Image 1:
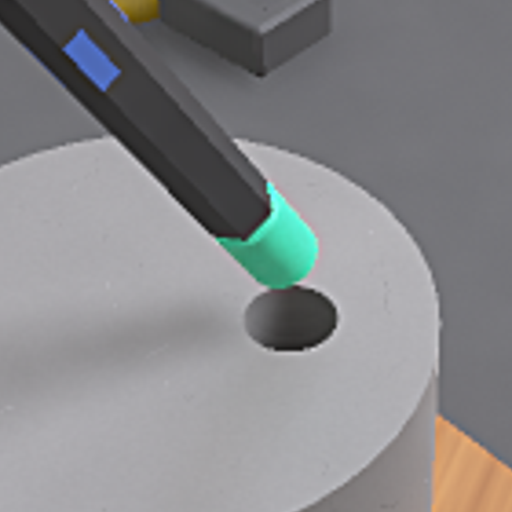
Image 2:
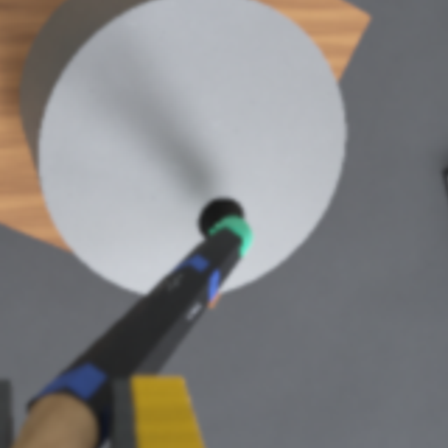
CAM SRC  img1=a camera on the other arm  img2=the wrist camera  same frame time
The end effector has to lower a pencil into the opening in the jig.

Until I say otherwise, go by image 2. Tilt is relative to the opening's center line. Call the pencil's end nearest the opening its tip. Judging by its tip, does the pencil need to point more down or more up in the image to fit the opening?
up

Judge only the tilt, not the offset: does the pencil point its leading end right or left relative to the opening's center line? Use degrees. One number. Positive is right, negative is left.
26

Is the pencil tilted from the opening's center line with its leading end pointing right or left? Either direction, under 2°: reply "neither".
Right

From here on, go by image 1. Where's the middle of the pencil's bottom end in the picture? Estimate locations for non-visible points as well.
(286, 258)

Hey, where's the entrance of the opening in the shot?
(290, 318)

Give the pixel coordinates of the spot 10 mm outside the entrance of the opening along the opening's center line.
(287, 257)

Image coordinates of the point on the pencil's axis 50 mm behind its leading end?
(71, 27)

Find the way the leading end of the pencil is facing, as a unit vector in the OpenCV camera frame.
[0.33, 0.30, 0.90]

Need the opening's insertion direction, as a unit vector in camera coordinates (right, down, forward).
[-0.01, 0.65, 0.76]

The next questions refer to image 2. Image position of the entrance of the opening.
(221, 220)

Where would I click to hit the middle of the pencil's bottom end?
(234, 235)

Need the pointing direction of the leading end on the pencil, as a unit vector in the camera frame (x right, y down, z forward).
[0.33, -0.06, 0.94]

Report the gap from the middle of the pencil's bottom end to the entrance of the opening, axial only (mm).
9.7 mm

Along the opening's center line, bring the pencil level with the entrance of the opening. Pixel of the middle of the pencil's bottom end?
(221, 219)

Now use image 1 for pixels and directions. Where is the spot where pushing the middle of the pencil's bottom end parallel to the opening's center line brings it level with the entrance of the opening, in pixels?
(289, 317)

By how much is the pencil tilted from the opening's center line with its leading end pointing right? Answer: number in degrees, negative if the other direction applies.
21

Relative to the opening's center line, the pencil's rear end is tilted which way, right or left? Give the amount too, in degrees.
Left, 21°

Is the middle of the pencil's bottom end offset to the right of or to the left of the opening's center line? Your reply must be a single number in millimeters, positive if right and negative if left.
-0.1
